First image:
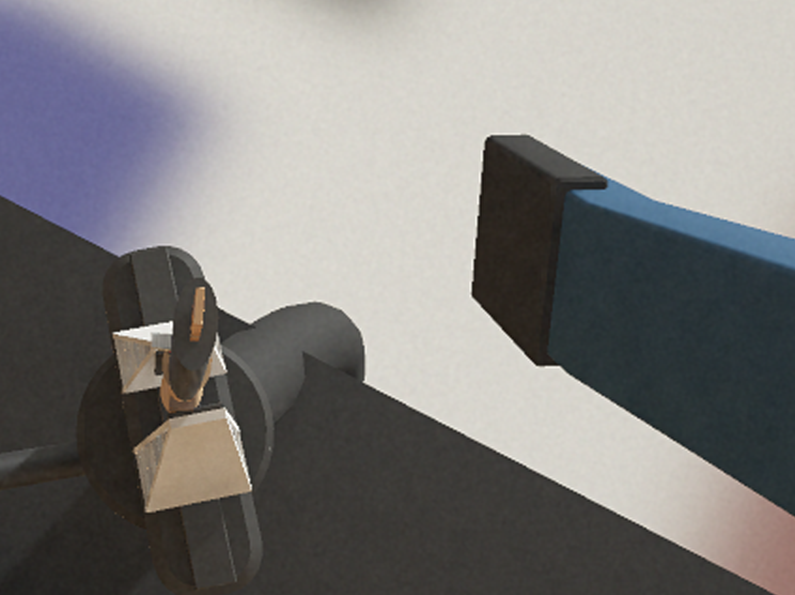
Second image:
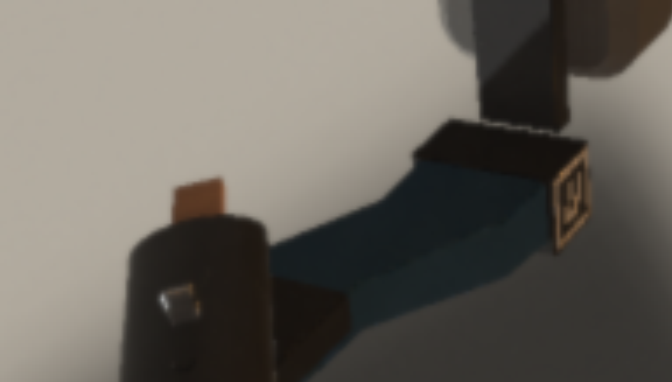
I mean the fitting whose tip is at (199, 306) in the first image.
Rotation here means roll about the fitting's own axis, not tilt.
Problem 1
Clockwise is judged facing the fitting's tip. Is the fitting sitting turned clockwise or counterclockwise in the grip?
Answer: clockwise
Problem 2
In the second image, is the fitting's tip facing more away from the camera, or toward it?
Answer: away
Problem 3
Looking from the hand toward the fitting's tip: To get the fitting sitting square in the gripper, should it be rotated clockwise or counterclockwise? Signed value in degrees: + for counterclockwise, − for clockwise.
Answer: -16
